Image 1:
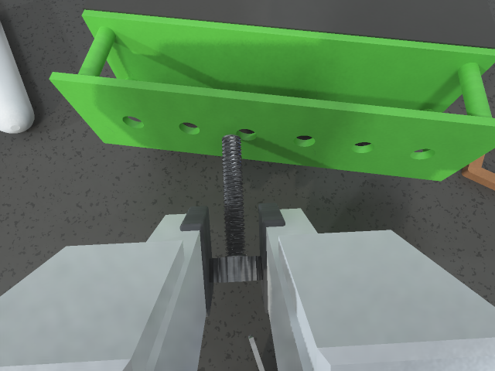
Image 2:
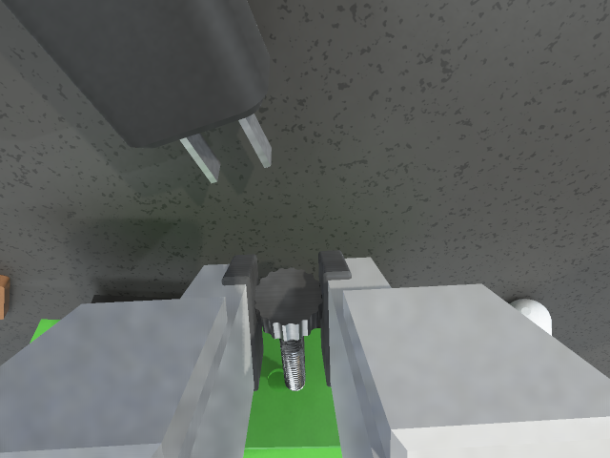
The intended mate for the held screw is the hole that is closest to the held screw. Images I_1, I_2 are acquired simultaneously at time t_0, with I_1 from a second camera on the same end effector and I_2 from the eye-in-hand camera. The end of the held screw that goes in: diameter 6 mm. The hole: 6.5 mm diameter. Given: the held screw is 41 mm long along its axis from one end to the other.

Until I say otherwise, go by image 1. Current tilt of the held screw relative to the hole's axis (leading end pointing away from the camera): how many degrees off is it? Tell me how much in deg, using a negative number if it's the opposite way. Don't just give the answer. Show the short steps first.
If it were straight, the held screw would be seen about 59° from end-on
It's seen about 65° from end-on
Its tail end leans 65 - 59 = 6° away from the camera, so its leading end points towards the camera
=> -6
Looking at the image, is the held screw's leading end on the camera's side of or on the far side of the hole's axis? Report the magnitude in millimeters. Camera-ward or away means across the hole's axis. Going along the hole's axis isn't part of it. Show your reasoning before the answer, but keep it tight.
Image 1: leading end at (231, 137), hole at (246, 134)
Image 2: leading end at (295, 381), hole at (279, 380)
Let g be the gap along the axis, d the offset away from image 1's camera, and s the offset to the right in image 1
s ≈ -4.4 mm
In image 1 it looks 1.6 mm out along the axis: 0.85 g + 0.53 d + 0.02 s = 1.6
In image 2 it looks 1.1 mm out along the axis: 0.31 g + 0.93 d - 0.22 s = 1.1
Solving: g = 2.4 mm, d = -0.7 mm
=> 0.7 mm to the camera's side
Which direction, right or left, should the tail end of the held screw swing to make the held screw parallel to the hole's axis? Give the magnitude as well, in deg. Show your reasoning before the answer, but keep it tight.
Leading end at (231, 137)
30 mm back along its center line: (235, 237)
If it were straight, that would be at (215, 235)
The difference has a component of 20.2 px right
At about 3.73 px/mm, that's 20.2 / 3.73 = 5.4 mm
Its tail end leans asin(5.4 / 30) = 10° that way, so its leading end points left
=> 10° left
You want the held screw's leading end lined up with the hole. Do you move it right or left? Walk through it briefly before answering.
Leading end at (231, 137), hole at (246, 134)
Gap along the axis ≈ 2.3 mm
Pushed straight in, it lands at (232, 131)
Its miss has a component of 14.4 px left
Scale that way ≈ 3.24 px/mm
Offset = 14.4 / 3.24 = 4.4 mm
=> Right
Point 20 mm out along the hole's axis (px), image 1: (237, 194)
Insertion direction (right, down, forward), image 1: [0.12, -0.91, 0.40]
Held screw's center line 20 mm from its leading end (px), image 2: (292, 345)
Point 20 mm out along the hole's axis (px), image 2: (287, 353)
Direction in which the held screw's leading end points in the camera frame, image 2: [0.02, 0.74, 0.67]
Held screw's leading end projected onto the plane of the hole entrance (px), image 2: (294, 383)
